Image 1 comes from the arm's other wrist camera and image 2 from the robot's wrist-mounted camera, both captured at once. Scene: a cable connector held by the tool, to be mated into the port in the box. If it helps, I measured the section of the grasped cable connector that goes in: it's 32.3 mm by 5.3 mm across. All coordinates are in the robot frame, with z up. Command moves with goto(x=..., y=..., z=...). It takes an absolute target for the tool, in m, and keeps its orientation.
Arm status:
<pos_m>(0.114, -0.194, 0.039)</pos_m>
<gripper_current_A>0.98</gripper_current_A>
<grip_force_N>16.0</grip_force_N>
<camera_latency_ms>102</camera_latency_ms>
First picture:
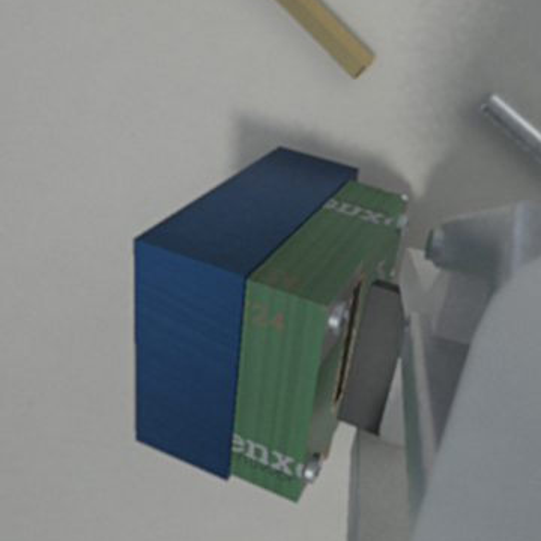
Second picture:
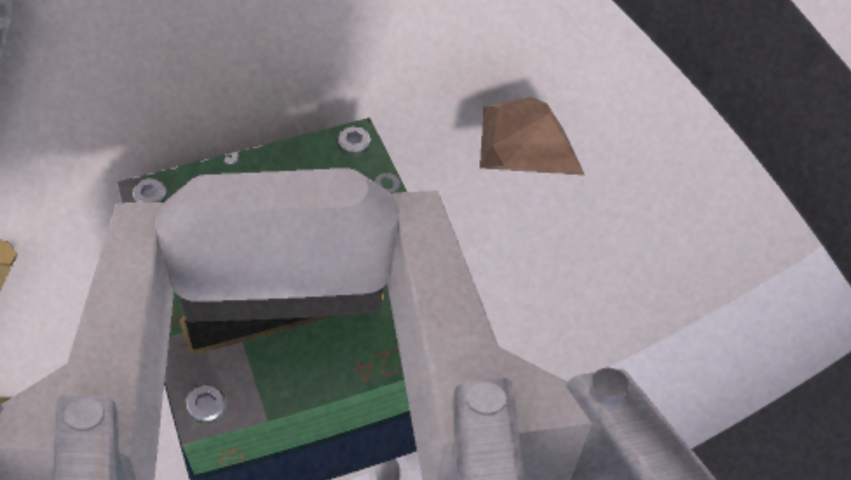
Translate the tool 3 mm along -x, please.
goto(x=0.111, y=-0.194, z=0.039)
